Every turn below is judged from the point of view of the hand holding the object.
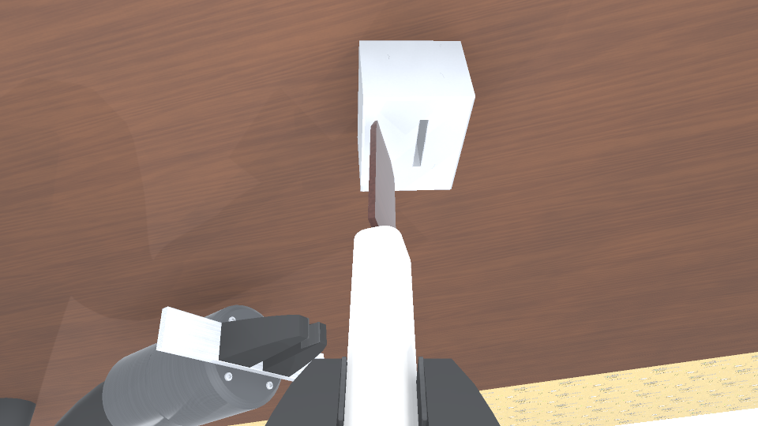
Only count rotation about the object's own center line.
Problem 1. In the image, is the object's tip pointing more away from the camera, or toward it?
Away
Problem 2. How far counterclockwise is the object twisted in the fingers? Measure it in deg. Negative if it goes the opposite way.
15
